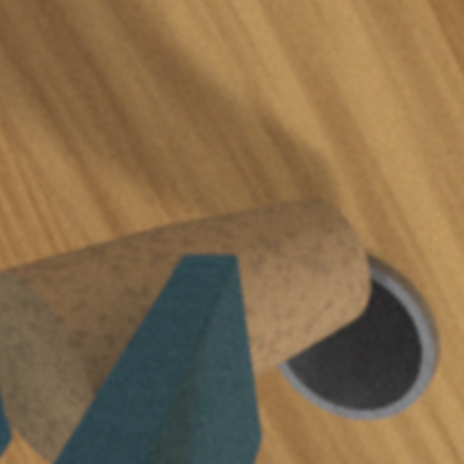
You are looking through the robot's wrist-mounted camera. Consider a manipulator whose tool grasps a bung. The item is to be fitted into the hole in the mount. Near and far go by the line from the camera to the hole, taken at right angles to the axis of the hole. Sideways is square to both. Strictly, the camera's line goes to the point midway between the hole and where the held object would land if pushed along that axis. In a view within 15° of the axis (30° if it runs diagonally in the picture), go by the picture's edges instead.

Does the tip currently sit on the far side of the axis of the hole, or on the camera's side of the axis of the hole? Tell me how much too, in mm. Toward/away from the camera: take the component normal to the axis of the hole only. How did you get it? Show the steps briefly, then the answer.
Tip at (324, 261), hole at (347, 341)
Gap along the axis ≈ 3.1 mm
Pushed straight in, it lands at (335, 251)
Its miss has a component of 56.8 px towards the camera
Scale that way ≈ 6.94 px/mm
Offset = 56.8 / 6.94 = 8.2 mm
Final answer: Camera's side, 8.2 mm

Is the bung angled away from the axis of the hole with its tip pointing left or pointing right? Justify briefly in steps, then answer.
Tip at (324, 261)
30 mm back along its center line: (97, 347)
If it were straight, that would be at (196, 381)
The difference has a component of 98.9 px left
At about 10.57 px/mm, that's 98.9 / 10.57 = 9.4 mm
Its back end leans asin(9.4 / 30) = 18° that way, so its tip points right
Final answer: Right
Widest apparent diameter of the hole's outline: 159 px
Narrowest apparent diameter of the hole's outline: 128 px
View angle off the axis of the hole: 36°
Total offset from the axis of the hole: 11.8 mm
